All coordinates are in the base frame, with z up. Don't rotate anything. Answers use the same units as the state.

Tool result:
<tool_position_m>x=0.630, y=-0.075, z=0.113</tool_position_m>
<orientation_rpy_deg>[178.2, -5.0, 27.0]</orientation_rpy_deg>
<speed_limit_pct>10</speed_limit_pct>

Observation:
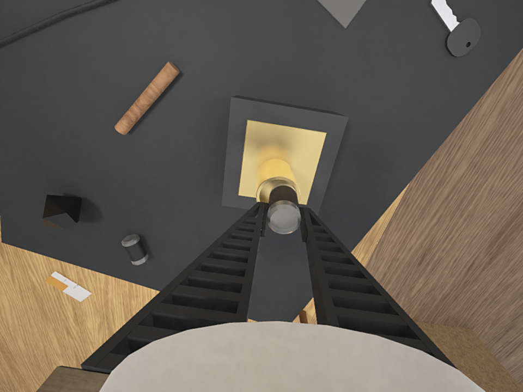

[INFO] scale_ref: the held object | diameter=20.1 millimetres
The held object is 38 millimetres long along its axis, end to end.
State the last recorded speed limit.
10%

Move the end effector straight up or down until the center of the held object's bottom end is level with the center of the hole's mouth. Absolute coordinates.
x=0.630, y=-0.075, z=0.110
